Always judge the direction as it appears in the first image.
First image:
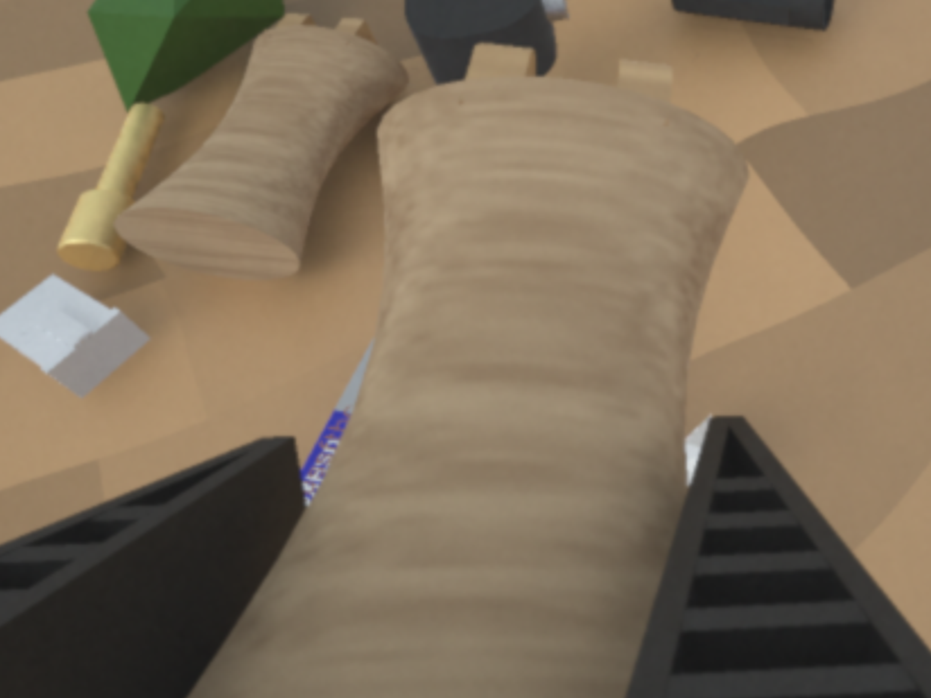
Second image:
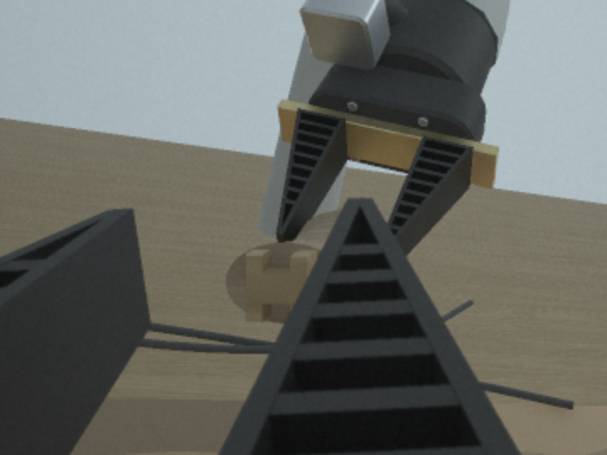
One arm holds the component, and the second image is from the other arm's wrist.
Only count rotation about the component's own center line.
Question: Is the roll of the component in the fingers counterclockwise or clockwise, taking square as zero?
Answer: Clockwise
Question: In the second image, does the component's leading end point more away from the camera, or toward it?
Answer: Toward
